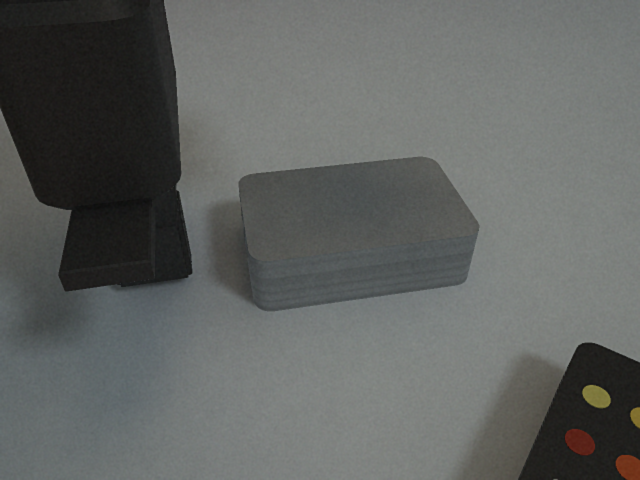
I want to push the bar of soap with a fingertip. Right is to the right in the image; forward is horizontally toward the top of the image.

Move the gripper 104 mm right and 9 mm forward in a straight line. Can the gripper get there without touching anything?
No
